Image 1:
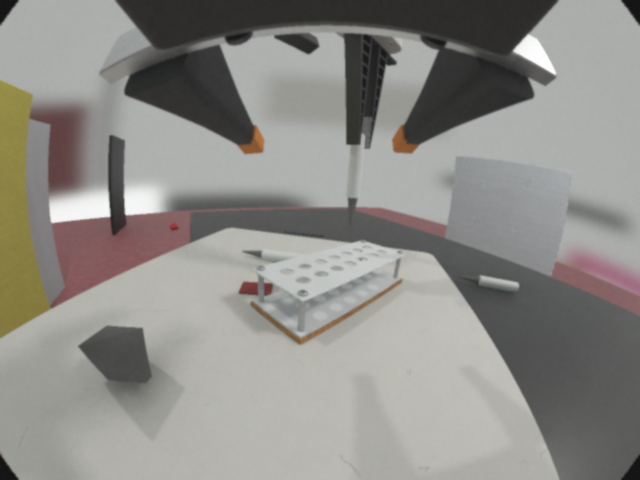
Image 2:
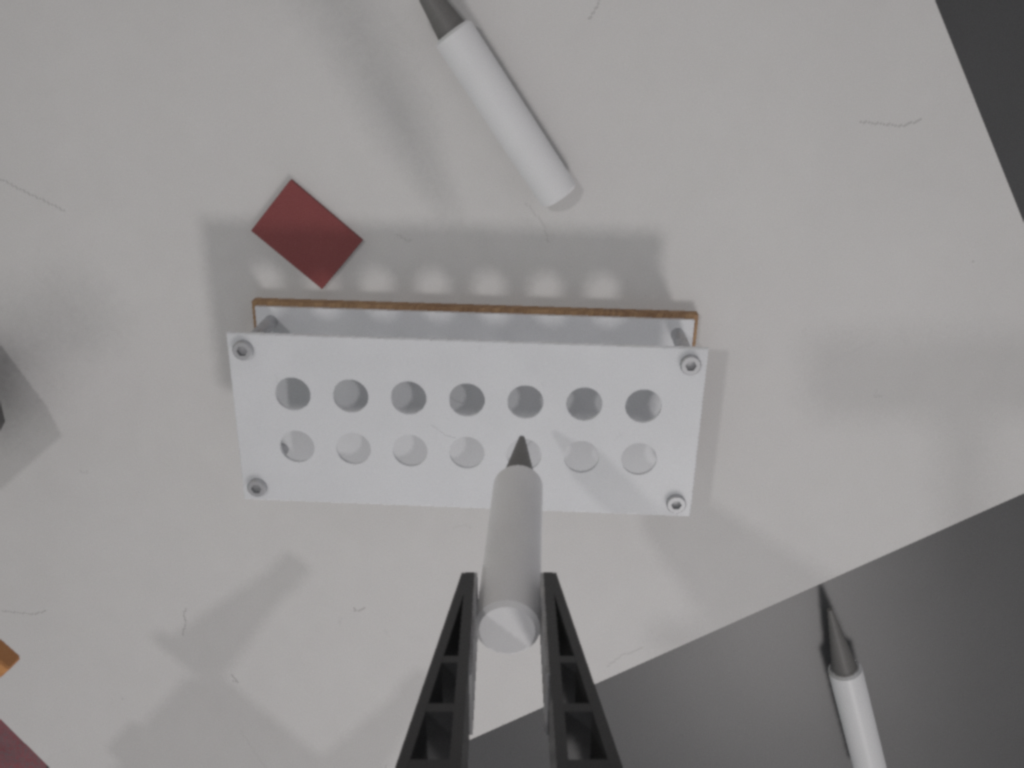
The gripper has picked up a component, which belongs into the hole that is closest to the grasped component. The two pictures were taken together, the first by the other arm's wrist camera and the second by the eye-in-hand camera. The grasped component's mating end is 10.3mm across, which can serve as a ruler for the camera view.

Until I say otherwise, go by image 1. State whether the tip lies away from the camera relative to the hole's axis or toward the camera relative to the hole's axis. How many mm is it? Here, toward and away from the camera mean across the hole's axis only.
Toward, 0.5 mm

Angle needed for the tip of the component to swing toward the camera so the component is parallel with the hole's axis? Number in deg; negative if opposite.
0.0

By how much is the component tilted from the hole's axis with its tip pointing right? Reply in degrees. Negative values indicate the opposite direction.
0.1
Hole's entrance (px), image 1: (346, 253)
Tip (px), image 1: (349, 227)
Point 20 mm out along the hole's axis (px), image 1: (348, 234)
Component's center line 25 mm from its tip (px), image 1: (352, 202)
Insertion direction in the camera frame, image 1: [-0.08, 0.96, 0.27]
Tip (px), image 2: (521, 438)
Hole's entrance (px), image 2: (525, 402)
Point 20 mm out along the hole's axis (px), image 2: (523, 426)
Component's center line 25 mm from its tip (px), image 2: (518, 476)
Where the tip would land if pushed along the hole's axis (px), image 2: (524, 403)
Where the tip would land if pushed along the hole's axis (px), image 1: (346, 253)
